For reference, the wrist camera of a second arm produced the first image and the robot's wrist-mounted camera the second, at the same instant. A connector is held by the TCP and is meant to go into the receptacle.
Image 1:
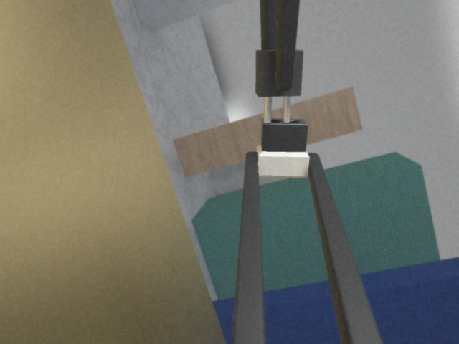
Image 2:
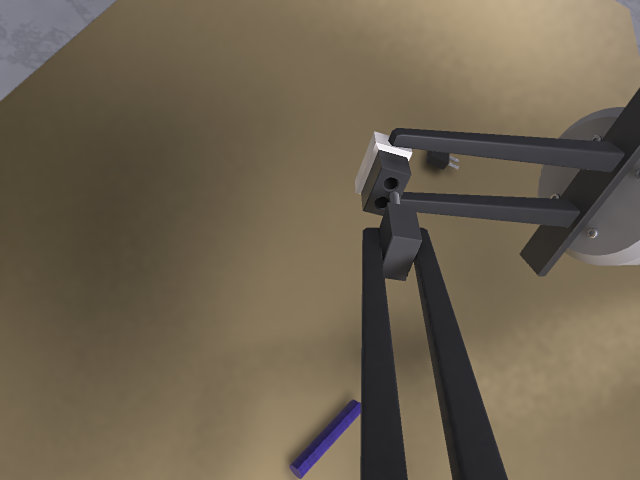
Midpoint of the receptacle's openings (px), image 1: (284, 121)
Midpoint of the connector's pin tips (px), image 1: (276, 121)
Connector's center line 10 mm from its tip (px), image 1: (277, 97)
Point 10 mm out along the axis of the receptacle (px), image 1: (285, 97)
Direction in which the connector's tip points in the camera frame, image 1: [0.01, 0.93, 0.38]
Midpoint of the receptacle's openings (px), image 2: (386, 194)
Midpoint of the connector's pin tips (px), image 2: (390, 204)
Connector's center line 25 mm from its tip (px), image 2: (398, 252)
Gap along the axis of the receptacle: 0.3 mm
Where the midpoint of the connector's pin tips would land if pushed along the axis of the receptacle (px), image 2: (390, 204)
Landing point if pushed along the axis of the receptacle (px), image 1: (276, 122)
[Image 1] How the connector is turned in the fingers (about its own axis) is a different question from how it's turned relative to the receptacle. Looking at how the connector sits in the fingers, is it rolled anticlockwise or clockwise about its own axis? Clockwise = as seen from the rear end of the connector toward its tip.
Clockwise
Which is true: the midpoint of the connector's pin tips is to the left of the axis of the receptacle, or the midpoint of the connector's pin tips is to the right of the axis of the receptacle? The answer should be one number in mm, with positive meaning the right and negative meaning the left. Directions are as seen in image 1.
-3.1
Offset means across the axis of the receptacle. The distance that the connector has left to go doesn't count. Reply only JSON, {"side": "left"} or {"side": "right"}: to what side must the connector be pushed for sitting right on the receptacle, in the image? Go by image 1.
{"side": "right"}
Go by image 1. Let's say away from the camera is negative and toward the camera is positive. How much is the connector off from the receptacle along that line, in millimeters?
+3.4 mm
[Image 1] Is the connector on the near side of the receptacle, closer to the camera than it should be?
Yes
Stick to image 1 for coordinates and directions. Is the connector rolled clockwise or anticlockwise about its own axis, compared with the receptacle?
Anticlockwise
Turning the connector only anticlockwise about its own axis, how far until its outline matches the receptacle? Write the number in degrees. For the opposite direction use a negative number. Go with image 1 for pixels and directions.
-6
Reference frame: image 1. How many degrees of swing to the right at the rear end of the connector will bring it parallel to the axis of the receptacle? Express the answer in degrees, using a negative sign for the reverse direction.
2
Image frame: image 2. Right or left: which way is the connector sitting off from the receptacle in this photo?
right
